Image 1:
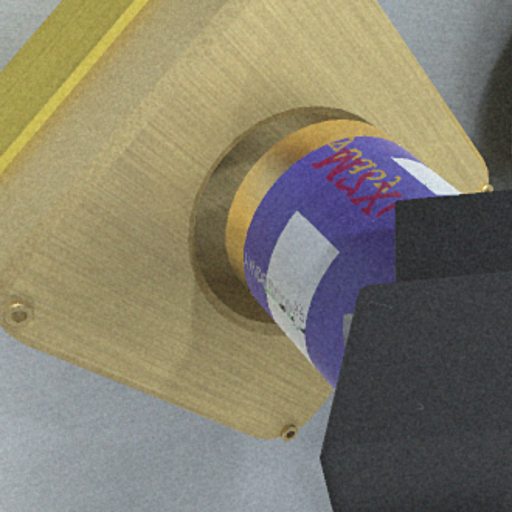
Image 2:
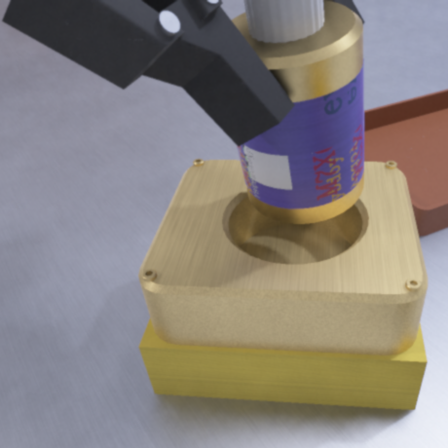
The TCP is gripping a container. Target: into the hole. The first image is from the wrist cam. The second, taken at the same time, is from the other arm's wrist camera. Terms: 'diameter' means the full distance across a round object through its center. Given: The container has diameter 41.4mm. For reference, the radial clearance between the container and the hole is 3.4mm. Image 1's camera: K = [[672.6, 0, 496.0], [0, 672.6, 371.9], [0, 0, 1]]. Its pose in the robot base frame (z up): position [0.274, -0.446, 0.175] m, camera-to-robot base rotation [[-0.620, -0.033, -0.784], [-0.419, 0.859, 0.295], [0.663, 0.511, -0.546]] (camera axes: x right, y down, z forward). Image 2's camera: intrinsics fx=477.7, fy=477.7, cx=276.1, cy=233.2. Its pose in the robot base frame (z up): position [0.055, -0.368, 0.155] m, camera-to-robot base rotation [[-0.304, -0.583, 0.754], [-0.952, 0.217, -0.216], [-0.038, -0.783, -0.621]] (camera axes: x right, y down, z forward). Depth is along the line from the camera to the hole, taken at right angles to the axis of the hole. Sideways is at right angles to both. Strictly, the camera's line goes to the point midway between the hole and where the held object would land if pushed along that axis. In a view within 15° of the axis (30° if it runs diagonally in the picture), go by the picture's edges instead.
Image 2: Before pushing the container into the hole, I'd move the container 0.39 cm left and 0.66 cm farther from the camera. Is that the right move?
Not yet. That move goes the wrong way. Swing the container's rear end 5° right and 7° farther from the camera, pivoting on its leading end. Shift the container 0.39 cm left and 0.66 cm closer to the camera. Then slide it straight in.
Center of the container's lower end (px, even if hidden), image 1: (319, 213)
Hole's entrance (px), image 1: (310, 230)
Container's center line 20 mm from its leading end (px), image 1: (376, 268)
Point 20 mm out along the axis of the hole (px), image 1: (361, 270)
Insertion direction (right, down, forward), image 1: [-0.66, -0.51, 0.55]
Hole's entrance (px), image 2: (294, 215)
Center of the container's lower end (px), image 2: (305, 187)
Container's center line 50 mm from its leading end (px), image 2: (289, 52)
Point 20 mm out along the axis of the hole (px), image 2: (294, 166)
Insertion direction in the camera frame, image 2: [0.04, 0.78, 0.62]
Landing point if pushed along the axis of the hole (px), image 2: (305, 204)
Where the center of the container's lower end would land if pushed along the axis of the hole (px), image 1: (300, 199)
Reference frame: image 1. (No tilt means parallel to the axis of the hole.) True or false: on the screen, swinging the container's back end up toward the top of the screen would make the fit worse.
False
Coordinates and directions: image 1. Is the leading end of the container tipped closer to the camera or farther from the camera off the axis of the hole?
Closer
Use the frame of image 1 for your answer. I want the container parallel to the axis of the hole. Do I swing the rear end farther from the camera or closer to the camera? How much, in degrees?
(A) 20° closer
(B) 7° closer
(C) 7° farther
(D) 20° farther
B
